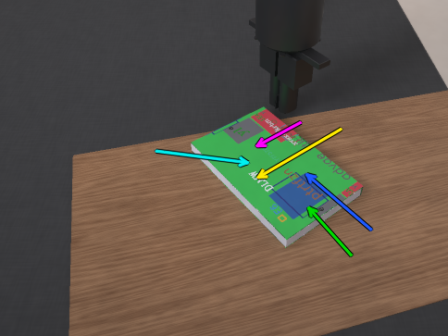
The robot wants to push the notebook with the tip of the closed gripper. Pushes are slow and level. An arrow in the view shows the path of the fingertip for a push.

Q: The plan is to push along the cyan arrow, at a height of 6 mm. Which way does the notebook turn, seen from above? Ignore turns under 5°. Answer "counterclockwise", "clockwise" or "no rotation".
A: clockwise
